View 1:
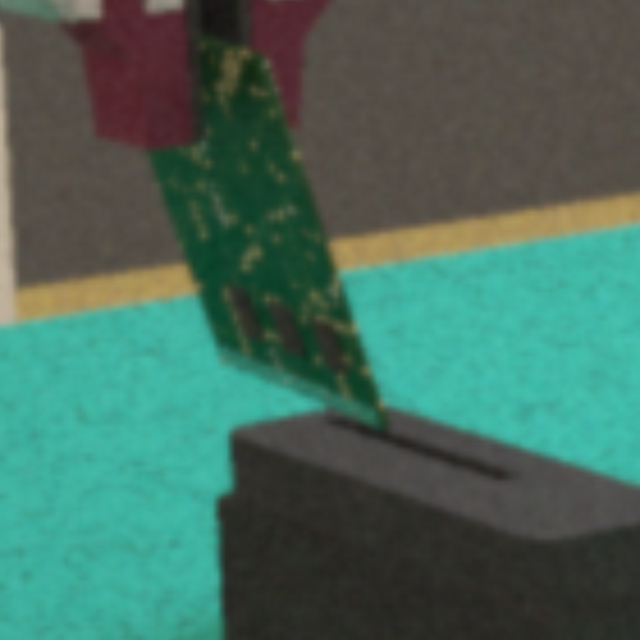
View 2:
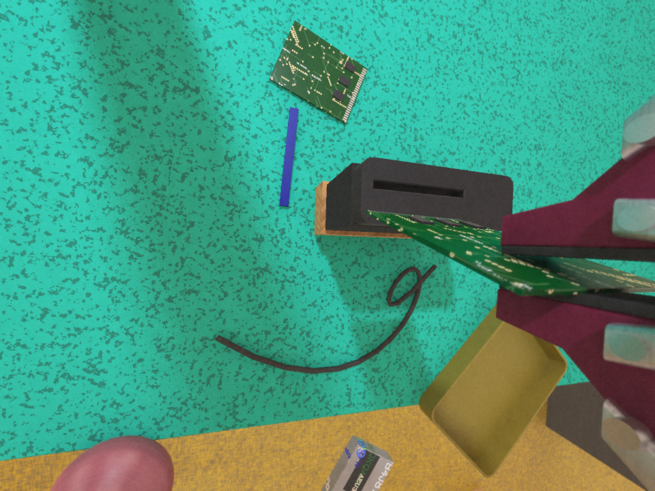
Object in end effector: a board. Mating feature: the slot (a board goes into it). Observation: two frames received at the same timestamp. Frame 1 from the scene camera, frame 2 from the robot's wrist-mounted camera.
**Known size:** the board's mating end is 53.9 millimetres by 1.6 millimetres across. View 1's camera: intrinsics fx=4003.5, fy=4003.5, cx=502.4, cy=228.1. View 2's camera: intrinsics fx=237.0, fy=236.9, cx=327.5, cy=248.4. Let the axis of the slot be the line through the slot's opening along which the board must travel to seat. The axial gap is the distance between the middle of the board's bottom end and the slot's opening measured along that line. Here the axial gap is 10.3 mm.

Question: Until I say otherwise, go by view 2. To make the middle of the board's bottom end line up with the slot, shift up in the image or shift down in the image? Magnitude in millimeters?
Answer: 12.7 mm up
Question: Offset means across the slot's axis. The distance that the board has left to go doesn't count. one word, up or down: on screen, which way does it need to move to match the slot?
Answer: up
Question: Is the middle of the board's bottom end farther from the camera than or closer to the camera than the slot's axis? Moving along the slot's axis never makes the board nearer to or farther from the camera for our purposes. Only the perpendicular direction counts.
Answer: closer
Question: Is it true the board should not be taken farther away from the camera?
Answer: No
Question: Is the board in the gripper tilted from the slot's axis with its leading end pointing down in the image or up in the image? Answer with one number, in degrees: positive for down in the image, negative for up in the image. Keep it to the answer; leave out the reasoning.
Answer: -18.9
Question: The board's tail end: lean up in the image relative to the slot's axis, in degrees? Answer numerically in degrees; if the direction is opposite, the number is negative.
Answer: -18.9
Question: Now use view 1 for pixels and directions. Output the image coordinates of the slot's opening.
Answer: [417, 446]
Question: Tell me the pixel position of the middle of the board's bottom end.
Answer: [303, 393]
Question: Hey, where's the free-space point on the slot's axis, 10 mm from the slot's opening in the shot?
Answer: [415, 390]
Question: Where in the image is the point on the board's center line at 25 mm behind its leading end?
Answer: [259, 267]
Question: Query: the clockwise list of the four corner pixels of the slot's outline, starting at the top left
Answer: [320, 419], [338, 415], [519, 475], [500, 479]
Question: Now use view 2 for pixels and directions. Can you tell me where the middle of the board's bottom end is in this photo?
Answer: [416, 216]
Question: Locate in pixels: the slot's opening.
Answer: [421, 189]
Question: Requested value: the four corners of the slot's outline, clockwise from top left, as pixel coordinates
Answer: [374, 180], [464, 190], [464, 197], [374, 188]
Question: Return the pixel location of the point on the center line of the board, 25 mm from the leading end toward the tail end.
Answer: [455, 231]
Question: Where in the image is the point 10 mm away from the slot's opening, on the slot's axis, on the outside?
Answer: [435, 185]
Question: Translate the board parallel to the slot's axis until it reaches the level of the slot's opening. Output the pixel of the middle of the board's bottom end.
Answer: [404, 218]
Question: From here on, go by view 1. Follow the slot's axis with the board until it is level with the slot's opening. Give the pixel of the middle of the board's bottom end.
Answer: [306, 451]
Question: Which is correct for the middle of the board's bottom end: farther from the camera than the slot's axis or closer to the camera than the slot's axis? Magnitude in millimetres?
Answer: 0.1 mm closer
